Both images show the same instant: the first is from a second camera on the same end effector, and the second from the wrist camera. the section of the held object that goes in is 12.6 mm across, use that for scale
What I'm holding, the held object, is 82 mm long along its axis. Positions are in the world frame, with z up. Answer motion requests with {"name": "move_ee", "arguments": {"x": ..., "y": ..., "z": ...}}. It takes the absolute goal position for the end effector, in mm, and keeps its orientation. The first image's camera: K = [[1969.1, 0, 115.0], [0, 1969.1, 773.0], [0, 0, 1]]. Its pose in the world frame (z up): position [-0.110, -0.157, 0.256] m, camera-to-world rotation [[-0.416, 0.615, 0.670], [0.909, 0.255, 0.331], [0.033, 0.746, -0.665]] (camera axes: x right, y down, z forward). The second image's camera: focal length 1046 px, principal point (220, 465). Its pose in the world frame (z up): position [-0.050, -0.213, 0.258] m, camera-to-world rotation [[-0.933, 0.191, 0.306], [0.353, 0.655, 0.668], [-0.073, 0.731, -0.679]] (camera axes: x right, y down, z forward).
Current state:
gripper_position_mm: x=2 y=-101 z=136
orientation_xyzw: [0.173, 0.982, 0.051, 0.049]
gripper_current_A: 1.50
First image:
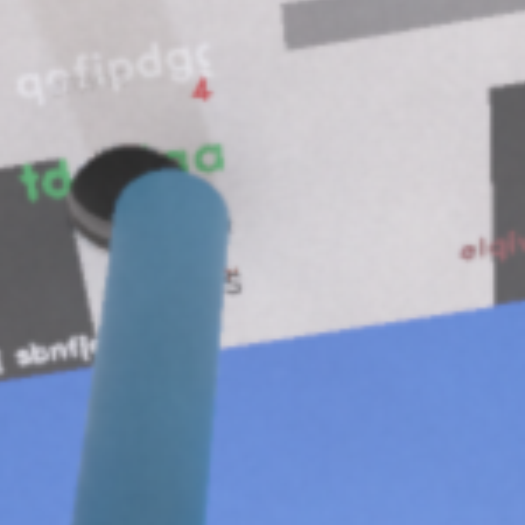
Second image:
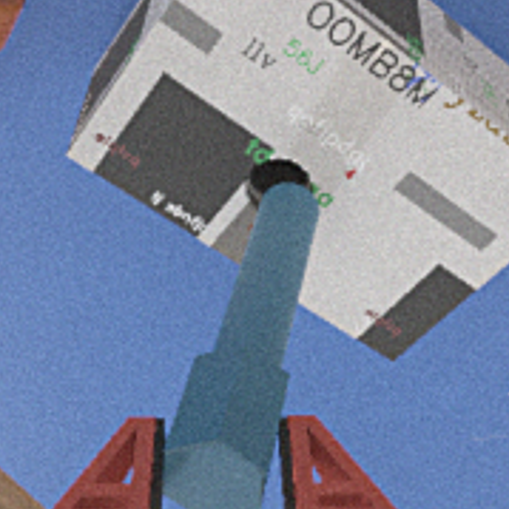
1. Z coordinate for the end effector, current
136

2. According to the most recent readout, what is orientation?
[0.173, 0.982, 0.051, 0.049]

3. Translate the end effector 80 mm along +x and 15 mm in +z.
{"name": "move_ee", "arguments": {"x": 82, "y": -101, "z": 151}}
